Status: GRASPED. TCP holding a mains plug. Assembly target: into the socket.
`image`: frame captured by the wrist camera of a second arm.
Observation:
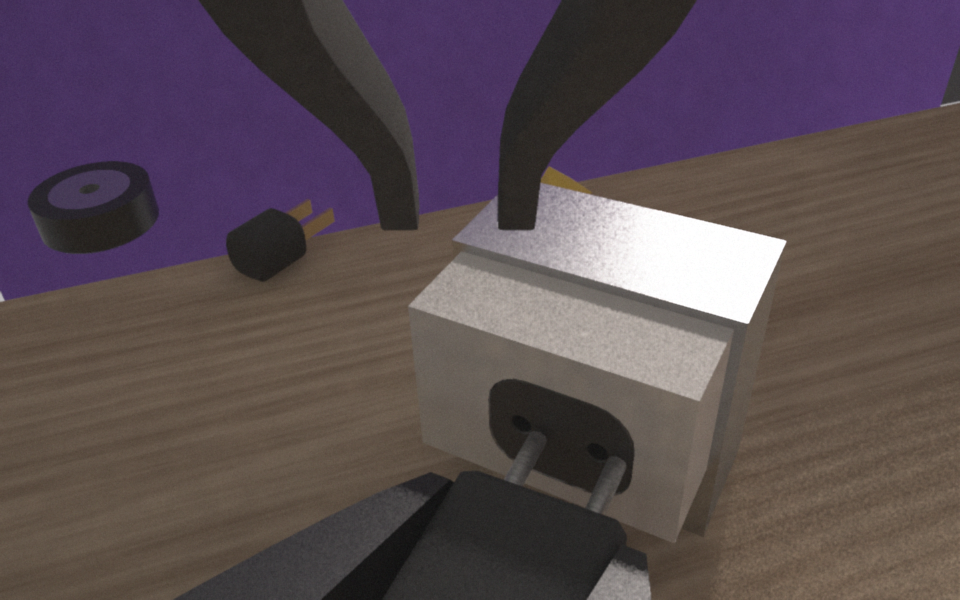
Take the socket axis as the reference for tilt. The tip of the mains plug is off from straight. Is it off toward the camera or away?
toward
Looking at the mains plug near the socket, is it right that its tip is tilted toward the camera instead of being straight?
Yes
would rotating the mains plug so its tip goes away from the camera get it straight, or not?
yes
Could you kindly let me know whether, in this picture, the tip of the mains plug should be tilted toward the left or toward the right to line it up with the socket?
The tip should be tilted toward the right.
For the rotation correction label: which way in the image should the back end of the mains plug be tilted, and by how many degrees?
Left, 3°
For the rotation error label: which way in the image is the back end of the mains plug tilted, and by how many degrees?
Right, 3°
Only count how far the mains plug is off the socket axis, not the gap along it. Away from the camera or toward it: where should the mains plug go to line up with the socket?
Away from it
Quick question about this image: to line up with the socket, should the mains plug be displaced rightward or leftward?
It should be displaced leftward.
